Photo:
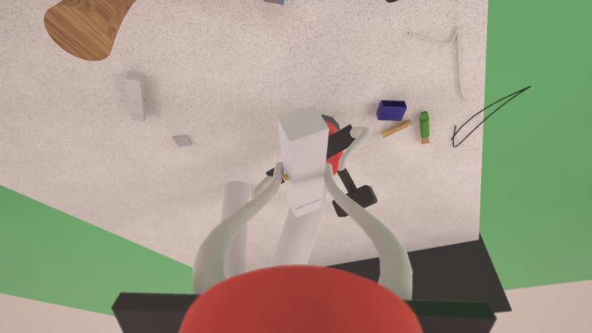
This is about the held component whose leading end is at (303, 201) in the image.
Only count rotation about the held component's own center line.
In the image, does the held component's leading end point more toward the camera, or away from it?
away
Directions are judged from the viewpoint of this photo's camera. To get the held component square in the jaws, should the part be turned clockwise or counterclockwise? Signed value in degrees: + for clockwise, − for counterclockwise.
24
